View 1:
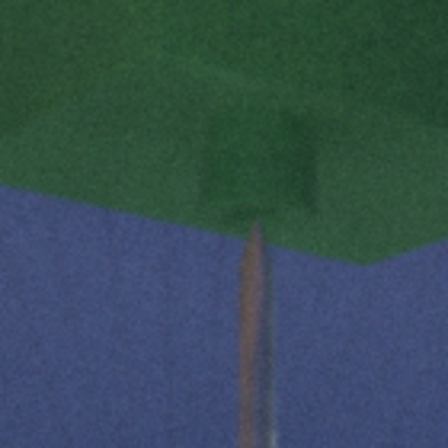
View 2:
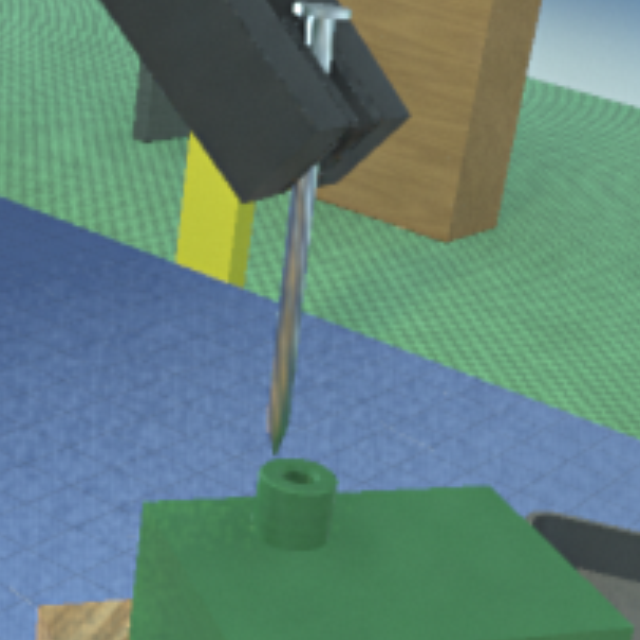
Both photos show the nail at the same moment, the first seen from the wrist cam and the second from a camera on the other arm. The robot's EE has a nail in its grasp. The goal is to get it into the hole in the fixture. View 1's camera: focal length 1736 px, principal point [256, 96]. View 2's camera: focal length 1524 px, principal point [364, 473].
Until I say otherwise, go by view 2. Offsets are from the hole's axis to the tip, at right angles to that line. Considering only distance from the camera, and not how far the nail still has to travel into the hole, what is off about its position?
It is too far from the camera
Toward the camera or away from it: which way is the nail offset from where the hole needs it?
Away
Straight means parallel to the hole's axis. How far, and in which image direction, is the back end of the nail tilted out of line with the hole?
2° to the left
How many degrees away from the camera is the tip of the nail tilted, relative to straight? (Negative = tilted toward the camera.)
-3°
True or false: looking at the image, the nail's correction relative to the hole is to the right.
True
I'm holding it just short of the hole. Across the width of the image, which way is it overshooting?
To the left.
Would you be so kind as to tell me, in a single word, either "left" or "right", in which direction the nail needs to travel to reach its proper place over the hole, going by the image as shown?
right
